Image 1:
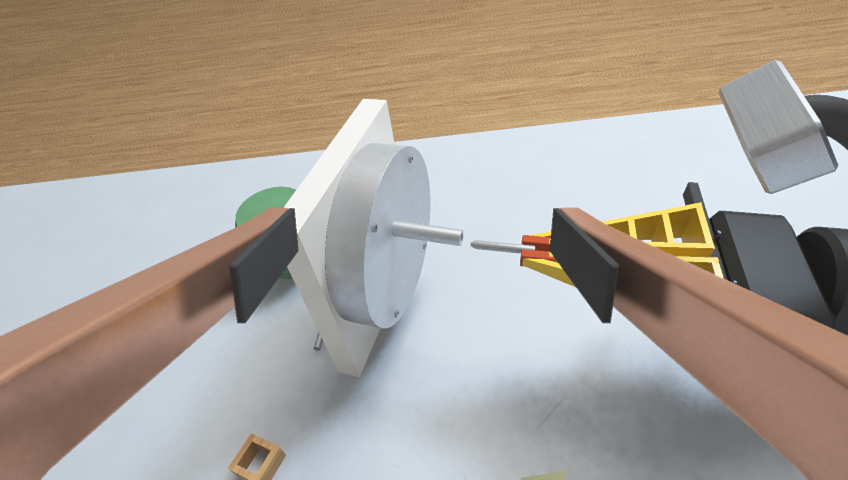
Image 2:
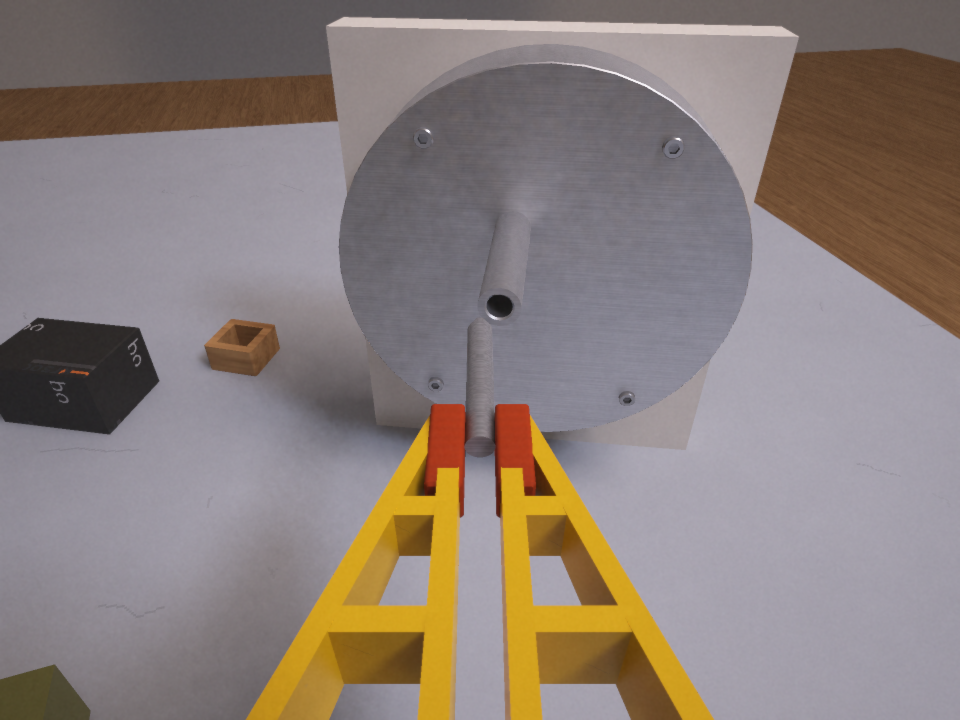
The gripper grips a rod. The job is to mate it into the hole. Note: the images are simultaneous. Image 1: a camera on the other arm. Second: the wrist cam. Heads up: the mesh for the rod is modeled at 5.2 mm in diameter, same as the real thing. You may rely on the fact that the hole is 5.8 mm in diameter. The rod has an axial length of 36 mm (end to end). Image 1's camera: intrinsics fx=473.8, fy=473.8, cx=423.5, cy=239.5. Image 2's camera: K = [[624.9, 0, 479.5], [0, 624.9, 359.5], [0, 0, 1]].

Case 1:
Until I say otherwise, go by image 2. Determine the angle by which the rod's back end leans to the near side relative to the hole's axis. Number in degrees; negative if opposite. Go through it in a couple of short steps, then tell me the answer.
If it were straight, the rod would be seen about 33° from end-on
It's seen about 36° from end-on
Its back end leans 36 - 33 = 3° to the far side, so its tip points to the near side
Final answer: -3
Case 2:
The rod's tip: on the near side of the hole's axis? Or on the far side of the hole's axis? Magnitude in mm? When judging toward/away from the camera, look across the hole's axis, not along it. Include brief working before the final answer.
Image 2: tip at x=480, y=321, hole at x=499, y=307
Image 1: tip at x=470, y=244, hole at x=461, y=238
Let g be the gap along the axis, d the offset away from image 2's camera, and s the offset to the right in image 2
s ≈ -3.5 mm
In image 2 it looks 3.7 mm out along the axis: 0.53 g + 0.85 d + 0.02 s = 3.7
In image 1 it looks 5.6 mm out along the axis: 0.98 g + 0.13 d + 0.16 s = 5.6
Solving: g = 6.2 mm, d = 0.6 mm
Final answer: 0.6 mm to the far side
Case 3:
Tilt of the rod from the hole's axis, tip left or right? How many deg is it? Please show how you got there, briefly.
Tip at x=480, y=321
30 mm back along its center line: x=480, y=422
If it were straight, that would be at x=460, y=414
The difference has a component of 21.0 px right
At about 5.75 px/mm, that's 21.0 / 5.75 = 3.7 mm
Its back end leans asin(3.7 / 30) = 7° that way, so its tip points left
Final answer: 7 degrees left
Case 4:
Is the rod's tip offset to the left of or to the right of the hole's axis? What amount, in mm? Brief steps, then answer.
Tip at x=480, y=321, hole at x=499, y=307
Gap along the axis ≈ 6.2 mm
Pushed straight in, it lands at x=483, y=306
Its miss has a component of 16.0 px left
Scale that way ≈ 4.56 px/mm
Offset = 16.0 / 4.56 = 3.5 mm
Final answer: 3.5 mm left
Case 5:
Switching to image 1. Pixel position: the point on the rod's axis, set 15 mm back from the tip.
x=497, y=246
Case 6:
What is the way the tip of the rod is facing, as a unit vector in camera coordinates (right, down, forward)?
[-0.98, -0.10, 0.17]
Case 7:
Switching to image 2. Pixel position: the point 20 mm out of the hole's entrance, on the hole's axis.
x=490, y=361
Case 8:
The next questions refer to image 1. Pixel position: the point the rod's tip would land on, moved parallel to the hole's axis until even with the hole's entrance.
x=460, y=242
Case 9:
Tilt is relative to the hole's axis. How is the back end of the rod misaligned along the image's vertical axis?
Tilted up
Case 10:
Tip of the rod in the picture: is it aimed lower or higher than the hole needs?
lower
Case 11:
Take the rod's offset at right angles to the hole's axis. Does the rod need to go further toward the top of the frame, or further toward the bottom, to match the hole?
Further toward the top
